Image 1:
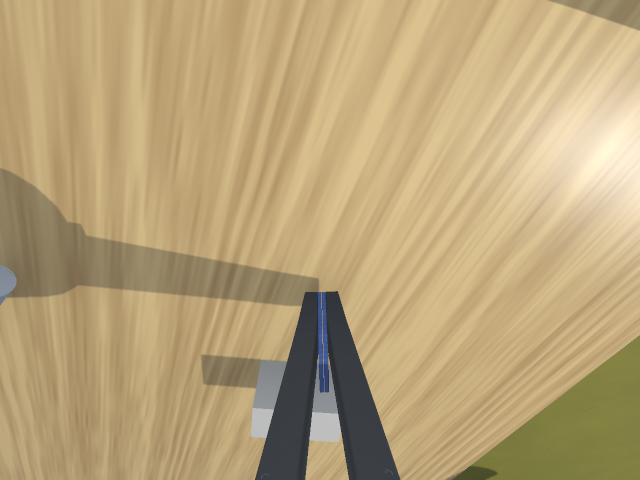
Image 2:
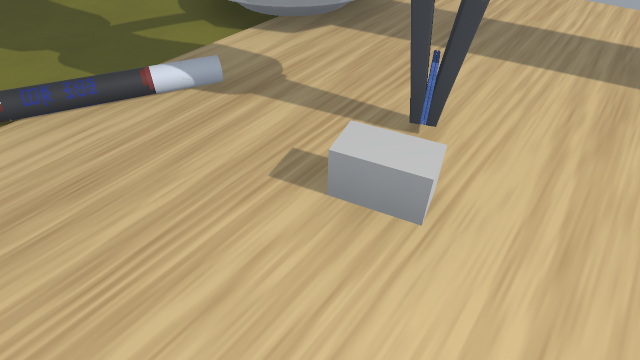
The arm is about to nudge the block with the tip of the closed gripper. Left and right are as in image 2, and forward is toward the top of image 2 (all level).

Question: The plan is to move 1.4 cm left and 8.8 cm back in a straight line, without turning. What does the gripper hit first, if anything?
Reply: The block
